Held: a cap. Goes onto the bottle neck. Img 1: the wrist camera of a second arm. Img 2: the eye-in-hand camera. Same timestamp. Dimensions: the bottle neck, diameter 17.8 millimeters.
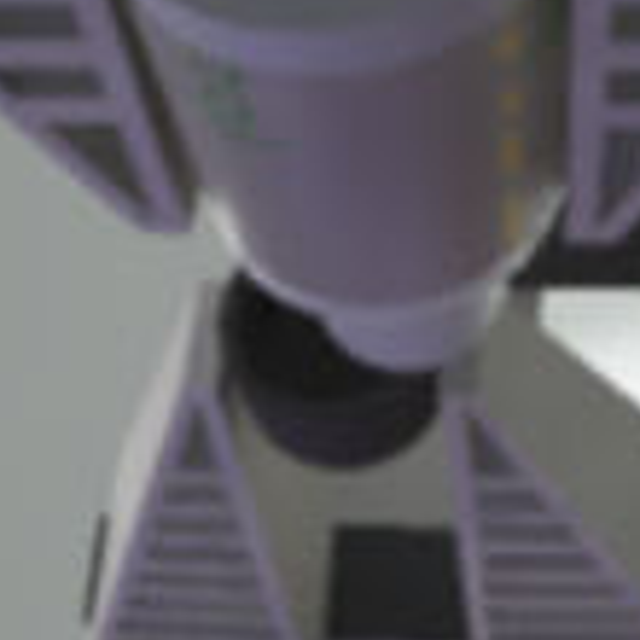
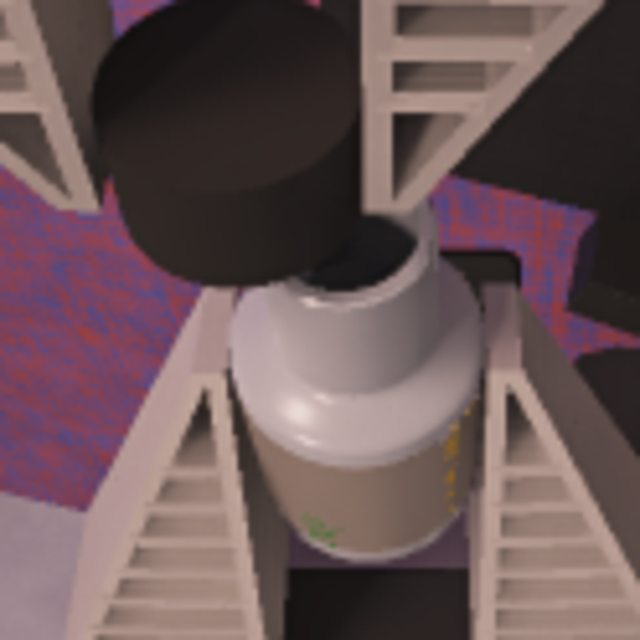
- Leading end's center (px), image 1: [326, 313]
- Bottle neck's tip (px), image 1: [409, 284]
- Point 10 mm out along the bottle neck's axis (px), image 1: [418, 327]
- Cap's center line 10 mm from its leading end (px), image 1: [341, 356]
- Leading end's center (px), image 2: [243, 186]
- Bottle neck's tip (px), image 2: [344, 226]
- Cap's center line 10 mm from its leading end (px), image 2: [231, 115]
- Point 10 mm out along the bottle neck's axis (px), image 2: [337, 164]
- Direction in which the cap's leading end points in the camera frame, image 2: [-0.01, 0.56, 0.83]
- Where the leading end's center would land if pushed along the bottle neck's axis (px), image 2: [251, 225]
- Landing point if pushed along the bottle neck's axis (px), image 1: [317, 285]
